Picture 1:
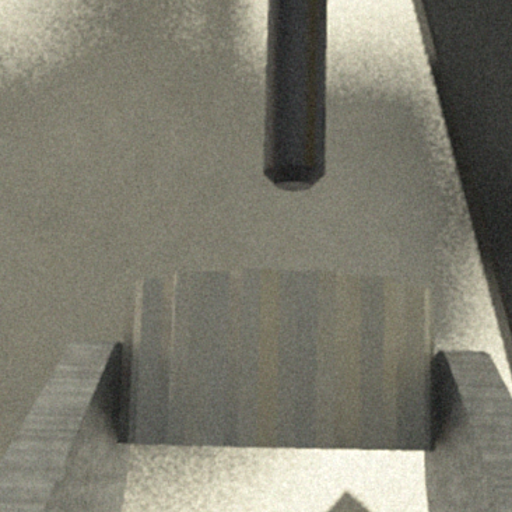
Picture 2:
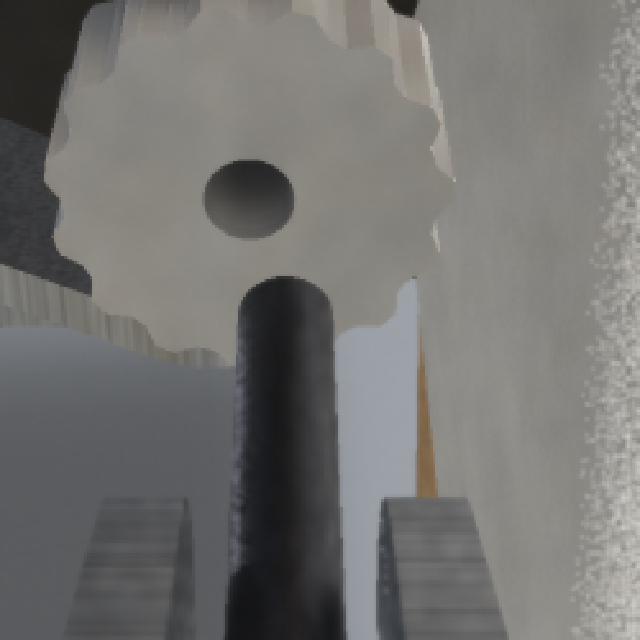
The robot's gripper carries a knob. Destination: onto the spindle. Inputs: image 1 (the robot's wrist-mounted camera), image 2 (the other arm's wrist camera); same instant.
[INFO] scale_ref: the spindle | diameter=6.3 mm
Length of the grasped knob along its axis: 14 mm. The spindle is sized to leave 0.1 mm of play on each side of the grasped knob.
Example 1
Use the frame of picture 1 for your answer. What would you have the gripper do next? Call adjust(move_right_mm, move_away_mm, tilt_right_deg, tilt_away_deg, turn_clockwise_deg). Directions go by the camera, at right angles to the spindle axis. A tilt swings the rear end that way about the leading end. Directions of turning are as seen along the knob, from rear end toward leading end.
adjust(1.2, 2.6, 0, 0, 0)
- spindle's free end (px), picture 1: [293, 186]
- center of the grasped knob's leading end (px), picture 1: [279, 296]
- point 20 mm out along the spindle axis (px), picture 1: [289, 384]
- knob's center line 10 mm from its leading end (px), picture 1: [277, 401]
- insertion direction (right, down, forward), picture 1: [0.02, -0.99, 0.16]
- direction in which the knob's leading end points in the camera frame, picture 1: [0.02, -0.99, 0.16]
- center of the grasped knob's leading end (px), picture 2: [249, 200]
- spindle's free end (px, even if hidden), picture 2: [285, 305]
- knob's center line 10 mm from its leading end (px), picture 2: [251, 134]
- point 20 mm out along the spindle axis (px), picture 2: [285, 159]
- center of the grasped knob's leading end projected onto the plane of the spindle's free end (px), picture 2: [246, 290]
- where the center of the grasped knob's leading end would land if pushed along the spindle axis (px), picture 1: [282, 178]
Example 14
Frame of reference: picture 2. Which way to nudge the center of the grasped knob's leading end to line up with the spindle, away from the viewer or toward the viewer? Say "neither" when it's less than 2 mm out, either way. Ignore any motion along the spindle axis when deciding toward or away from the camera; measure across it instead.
neither
